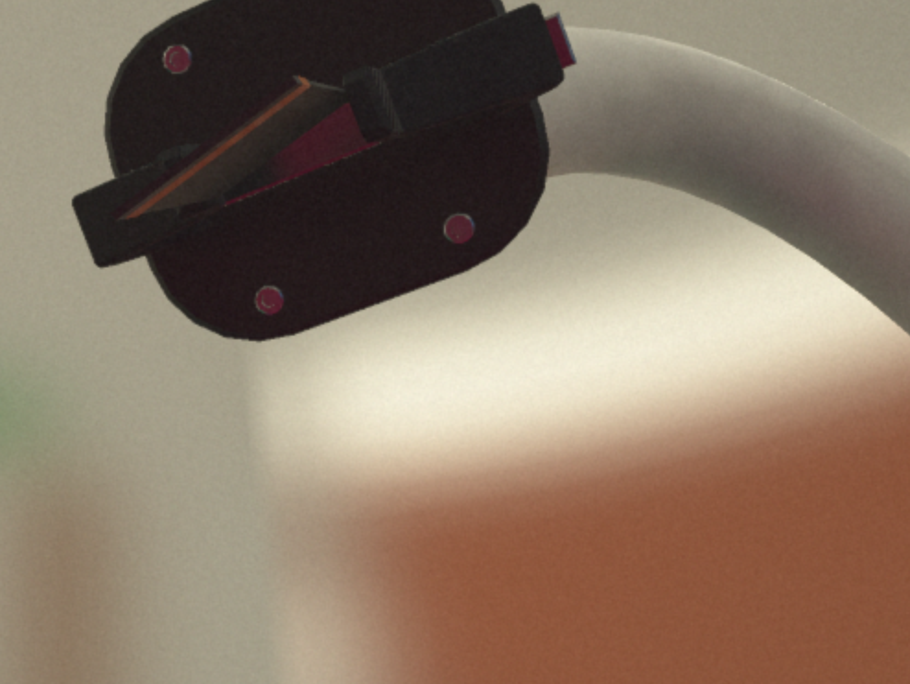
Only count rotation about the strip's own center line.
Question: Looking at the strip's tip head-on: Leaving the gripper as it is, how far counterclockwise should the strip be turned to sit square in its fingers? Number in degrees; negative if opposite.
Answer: -14.2
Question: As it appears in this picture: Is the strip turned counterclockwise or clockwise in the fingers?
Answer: counterclockwise
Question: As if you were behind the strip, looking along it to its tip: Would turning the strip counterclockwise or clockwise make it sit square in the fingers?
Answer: counterclockwise
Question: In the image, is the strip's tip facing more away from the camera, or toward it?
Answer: toward
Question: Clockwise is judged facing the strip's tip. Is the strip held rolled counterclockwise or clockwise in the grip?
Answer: counterclockwise
